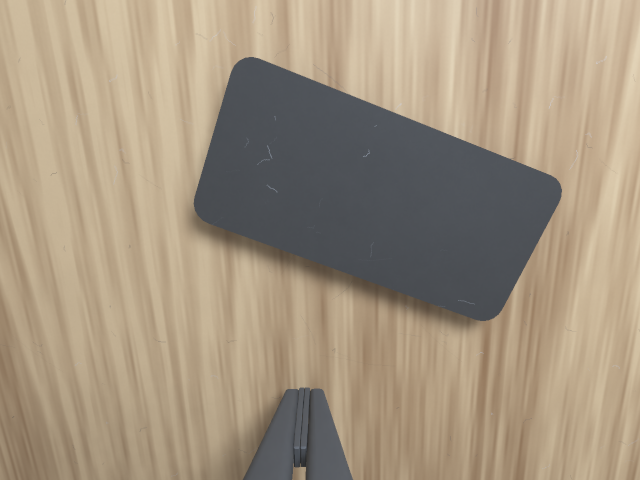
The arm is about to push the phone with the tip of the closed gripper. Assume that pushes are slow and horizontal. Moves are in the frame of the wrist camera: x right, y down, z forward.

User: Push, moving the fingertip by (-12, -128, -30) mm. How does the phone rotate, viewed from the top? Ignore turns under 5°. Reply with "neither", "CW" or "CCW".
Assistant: CW
